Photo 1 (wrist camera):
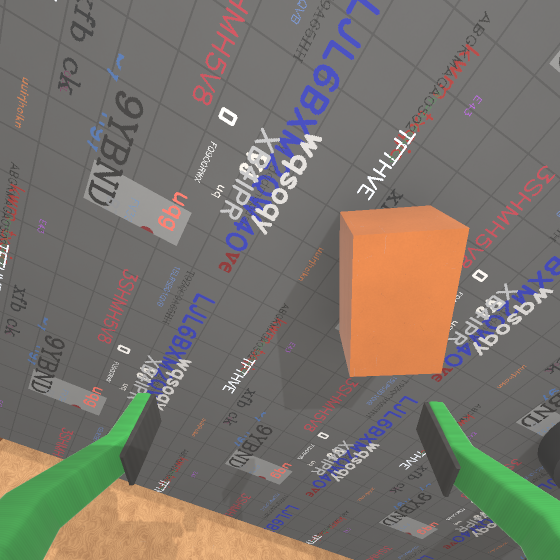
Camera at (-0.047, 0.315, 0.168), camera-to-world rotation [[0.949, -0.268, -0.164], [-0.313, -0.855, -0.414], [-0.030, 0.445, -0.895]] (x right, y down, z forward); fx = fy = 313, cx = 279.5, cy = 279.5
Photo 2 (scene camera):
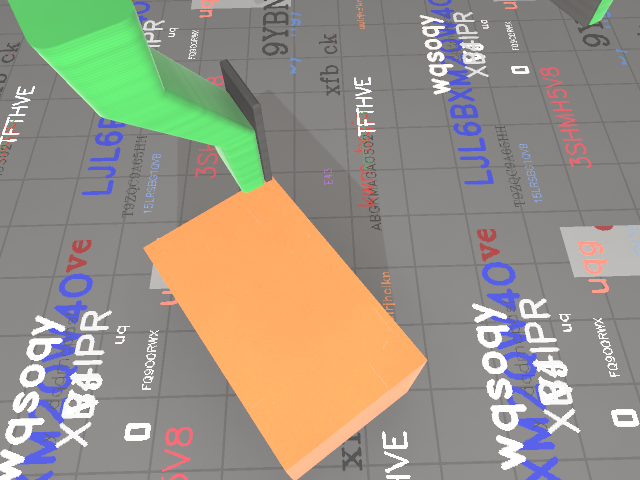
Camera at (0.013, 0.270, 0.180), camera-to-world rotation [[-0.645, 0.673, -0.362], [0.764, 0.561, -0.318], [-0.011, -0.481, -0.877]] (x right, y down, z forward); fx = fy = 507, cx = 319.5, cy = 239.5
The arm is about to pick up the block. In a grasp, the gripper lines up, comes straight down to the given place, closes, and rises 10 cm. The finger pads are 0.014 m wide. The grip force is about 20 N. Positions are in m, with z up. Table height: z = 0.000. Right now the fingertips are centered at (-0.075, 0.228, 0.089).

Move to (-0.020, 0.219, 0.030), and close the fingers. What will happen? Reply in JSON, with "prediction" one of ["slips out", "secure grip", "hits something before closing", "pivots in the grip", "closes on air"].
{"prediction": "secure grip"}
